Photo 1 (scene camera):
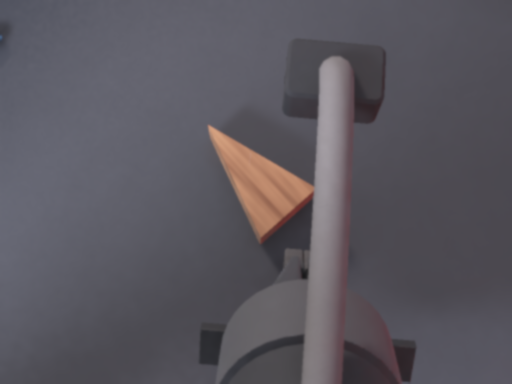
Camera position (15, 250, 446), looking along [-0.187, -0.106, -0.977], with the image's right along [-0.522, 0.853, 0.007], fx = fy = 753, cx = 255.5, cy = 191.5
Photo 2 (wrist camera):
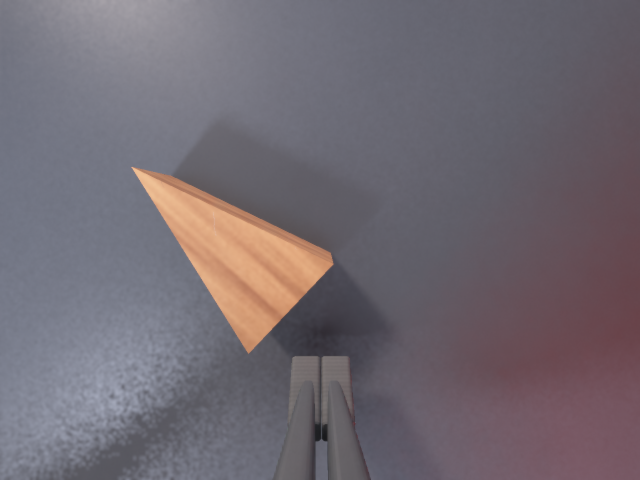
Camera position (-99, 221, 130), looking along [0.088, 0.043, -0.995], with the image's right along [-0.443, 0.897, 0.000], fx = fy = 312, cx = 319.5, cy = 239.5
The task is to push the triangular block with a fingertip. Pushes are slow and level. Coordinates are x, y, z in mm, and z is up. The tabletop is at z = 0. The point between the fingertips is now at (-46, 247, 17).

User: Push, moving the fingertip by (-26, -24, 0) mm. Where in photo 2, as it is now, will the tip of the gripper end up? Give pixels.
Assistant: (294, 277)

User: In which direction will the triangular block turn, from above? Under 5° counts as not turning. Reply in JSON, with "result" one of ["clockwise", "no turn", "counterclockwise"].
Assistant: {"result": "counterclockwise"}

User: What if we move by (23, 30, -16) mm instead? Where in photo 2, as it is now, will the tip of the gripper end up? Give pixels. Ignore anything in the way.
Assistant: (358, 420)

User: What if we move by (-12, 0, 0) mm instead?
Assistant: (335, 338)
